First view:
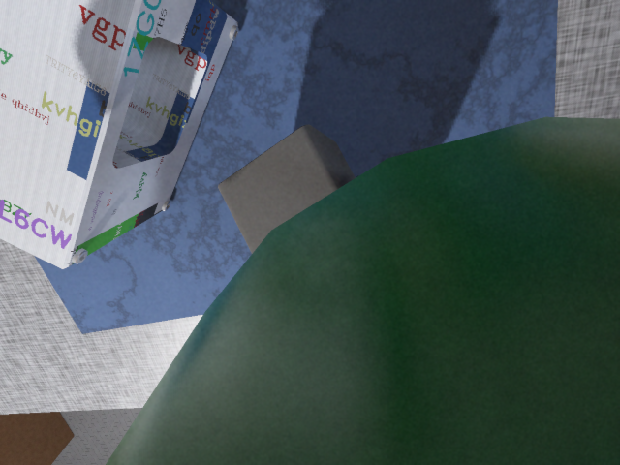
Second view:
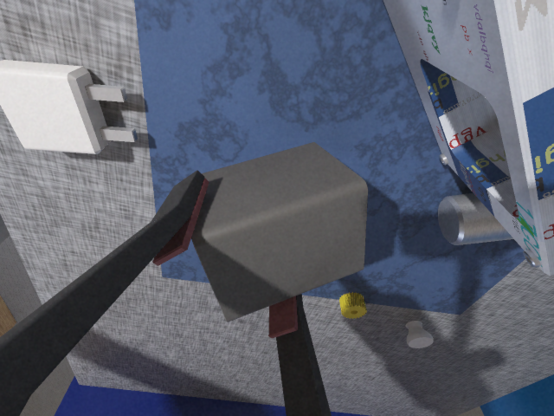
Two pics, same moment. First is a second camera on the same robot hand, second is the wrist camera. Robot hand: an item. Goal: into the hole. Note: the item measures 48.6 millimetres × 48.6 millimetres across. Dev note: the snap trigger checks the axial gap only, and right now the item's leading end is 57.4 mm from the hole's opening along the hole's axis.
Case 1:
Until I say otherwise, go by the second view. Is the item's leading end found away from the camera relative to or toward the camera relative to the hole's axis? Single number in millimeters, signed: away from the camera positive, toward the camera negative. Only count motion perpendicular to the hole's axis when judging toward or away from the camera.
4.8

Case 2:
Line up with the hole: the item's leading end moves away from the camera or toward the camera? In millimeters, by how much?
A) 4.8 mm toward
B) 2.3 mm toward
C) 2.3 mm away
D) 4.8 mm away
A

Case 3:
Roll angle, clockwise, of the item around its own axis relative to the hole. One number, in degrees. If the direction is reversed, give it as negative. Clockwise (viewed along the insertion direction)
1.1

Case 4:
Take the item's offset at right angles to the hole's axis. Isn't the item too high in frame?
No

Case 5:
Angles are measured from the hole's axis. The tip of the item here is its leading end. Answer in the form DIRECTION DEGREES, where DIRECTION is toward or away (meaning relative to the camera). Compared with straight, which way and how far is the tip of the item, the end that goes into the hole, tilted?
away 33.8

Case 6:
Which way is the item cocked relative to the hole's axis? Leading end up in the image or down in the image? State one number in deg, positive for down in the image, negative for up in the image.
7.9
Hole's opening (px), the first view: (165, 107)
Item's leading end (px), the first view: (281, 162)
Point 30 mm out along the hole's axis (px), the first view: (224, 141)
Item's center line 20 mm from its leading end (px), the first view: (301, 199)
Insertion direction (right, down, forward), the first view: [-0.87, -0.48, -0.12]
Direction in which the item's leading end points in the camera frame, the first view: [-0.46, -0.88, 0.06]
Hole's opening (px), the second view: (465, 135)
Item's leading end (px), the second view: (337, 203)
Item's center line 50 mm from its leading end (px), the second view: (237, 236)
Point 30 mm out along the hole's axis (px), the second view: (390, 172)
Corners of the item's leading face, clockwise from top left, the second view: (312, 139), (369, 182), (364, 273), (318, 216)
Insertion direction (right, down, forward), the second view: [0.81, -0.44, -0.38]
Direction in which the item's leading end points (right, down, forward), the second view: [0.94, -0.30, 0.19]
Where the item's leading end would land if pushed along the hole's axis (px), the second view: (464, 139)
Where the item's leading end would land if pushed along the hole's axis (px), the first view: (171, 98)
